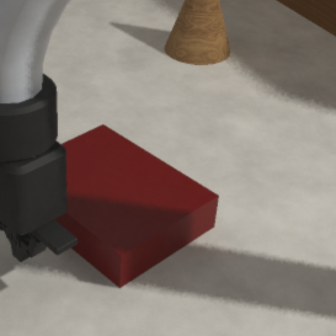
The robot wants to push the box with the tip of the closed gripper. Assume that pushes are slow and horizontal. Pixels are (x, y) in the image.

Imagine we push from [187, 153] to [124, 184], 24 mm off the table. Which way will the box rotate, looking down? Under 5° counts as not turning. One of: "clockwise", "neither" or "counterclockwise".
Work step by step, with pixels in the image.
In the image, it goes mostly left.
The center of mass is at [110, 197]. Projected to the push's height, it's at [110, 191].
The push's line passes through the center of mass.
Pushing left, through the center of mass, slides it with almost no turn.
Answer: neither
